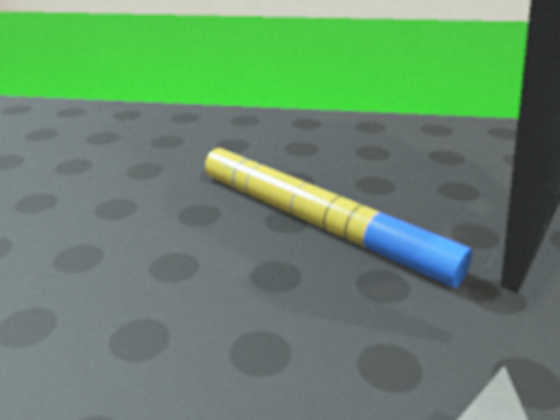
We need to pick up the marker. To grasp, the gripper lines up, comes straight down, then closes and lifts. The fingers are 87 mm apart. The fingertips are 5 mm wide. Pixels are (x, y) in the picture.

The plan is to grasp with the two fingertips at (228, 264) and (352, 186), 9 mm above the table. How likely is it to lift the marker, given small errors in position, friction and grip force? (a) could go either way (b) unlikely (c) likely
a
